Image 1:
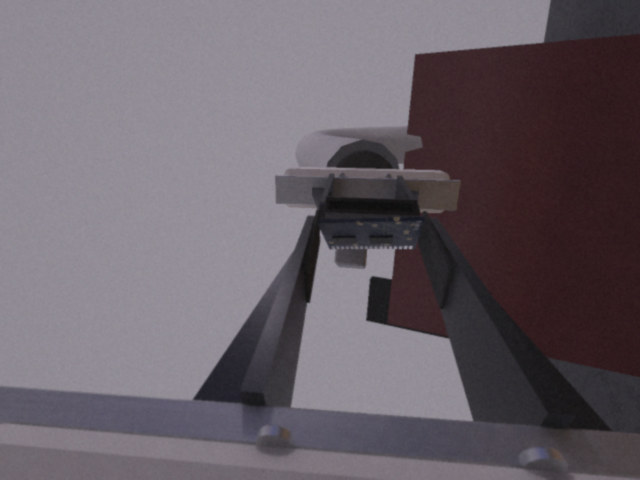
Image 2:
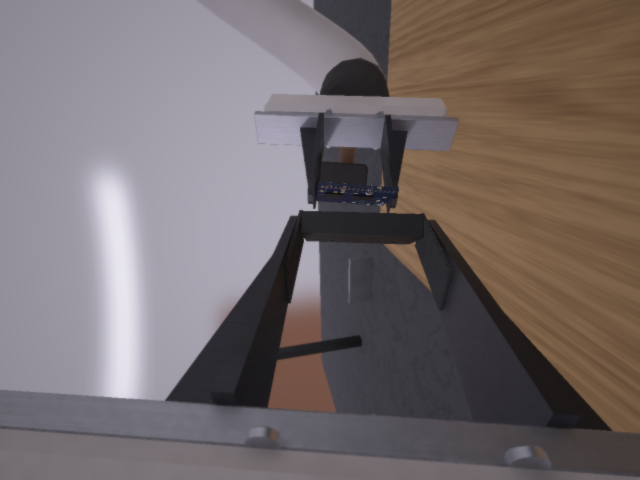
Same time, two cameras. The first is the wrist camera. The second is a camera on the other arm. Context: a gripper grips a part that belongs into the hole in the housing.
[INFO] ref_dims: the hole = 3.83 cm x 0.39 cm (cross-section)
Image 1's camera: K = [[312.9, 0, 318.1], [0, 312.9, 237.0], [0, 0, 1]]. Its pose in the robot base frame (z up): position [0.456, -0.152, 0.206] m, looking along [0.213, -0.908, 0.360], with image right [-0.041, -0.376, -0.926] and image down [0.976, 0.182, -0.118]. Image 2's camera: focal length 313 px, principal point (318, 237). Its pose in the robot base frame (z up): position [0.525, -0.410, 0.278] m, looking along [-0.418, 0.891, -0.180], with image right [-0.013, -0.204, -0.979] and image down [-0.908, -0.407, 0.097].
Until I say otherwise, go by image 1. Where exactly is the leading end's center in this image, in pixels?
(371, 247)
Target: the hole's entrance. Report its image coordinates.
(370, 205)
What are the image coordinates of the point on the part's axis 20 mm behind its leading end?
(369, 230)
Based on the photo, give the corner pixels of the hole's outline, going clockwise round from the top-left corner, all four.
(329, 200), (413, 203), (413, 211), (329, 207)
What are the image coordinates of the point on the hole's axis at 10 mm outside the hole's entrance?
(372, 195)
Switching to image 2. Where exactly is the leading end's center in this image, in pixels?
(359, 186)
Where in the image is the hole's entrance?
(357, 233)
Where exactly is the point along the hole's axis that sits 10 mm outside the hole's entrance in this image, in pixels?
(355, 236)
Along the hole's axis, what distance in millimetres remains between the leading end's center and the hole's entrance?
3.5 mm
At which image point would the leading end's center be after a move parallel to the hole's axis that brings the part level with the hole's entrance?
(359, 184)
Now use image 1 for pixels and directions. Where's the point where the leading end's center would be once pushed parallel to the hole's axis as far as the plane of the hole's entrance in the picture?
(370, 250)
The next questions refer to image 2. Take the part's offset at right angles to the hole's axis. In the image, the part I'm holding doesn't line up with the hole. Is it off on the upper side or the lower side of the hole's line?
upper
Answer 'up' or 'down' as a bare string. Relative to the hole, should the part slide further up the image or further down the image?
down
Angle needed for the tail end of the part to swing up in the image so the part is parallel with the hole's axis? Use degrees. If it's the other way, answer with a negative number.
0
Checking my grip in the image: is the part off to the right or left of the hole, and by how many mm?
Right, 1.3 mm
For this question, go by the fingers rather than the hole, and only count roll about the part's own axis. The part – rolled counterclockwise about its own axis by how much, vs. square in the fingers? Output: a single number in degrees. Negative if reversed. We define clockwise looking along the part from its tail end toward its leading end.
0
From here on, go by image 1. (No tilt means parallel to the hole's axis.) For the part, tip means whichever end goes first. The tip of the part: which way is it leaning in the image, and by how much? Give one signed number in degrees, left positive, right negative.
-6°
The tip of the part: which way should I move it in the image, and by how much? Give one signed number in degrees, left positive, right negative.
6°
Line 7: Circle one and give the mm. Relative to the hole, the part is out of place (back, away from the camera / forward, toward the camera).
Forward, toward the camera, 21.2 mm
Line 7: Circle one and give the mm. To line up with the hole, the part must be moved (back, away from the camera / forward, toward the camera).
Back, away from the camera, 21.2 mm
